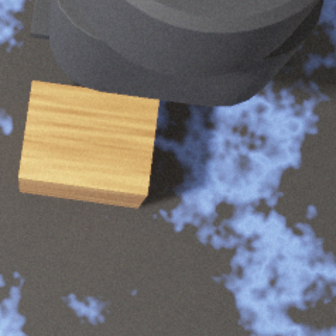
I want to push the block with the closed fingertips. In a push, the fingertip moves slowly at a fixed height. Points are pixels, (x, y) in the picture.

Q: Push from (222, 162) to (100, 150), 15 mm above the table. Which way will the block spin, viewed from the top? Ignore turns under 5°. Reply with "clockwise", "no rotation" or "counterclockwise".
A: no rotation
